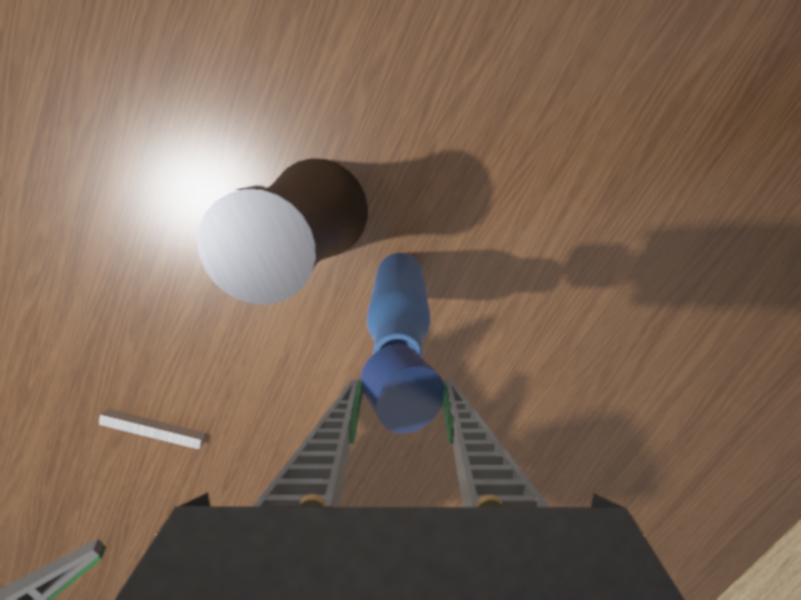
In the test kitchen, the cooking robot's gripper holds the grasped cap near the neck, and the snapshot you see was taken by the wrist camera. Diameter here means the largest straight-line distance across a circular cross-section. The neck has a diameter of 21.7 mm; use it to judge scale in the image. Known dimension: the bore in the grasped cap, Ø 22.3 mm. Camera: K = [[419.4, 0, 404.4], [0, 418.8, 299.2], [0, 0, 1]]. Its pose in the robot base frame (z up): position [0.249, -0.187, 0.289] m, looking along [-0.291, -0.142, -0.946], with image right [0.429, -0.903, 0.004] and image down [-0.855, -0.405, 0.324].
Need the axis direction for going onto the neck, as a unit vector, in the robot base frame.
[0.00, 0.00, -1.00]

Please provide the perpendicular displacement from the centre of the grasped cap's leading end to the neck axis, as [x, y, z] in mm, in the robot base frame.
[-4.1, -3.8, 0.0]

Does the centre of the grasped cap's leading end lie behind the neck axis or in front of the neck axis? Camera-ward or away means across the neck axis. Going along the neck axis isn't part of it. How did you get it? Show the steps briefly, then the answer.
Leading end at (392, 375), neck at (397, 357)
Gap along the axis ≈ 24.9 mm
Pushed straight on, it lands at (393, 346)
Its miss has a component of 11.1 px toward the viewer
Scale that way ≈ 2.11 px/mm
Offset = 11.1 / 2.11 = 5.3 mm
So: in front

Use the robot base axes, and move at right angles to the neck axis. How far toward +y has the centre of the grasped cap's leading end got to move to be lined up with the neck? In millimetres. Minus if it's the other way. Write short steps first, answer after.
Move to the right ≈ 1.9 mm, along [0.39, -0.92, 0.00]
Move away from the viewer ≈ 5.2 mm, along [-0.92, -0.39, 0.00]
y: 1.9 × -0.92 + 5.2 × -0.39 = -3.8 mm
So: -3.8

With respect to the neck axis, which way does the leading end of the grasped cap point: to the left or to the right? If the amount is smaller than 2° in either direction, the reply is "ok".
left

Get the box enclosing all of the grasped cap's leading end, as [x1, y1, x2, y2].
[360, 344, 423, 404]

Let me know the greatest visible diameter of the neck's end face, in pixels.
48

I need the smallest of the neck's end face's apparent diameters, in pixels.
43

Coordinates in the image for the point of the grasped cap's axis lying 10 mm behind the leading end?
(402, 388)

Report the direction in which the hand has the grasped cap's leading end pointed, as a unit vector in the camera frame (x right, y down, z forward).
[-0.38, -0.30, 0.88]

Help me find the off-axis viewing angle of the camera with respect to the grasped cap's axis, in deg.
35

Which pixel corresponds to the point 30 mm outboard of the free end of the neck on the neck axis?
(396, 395)
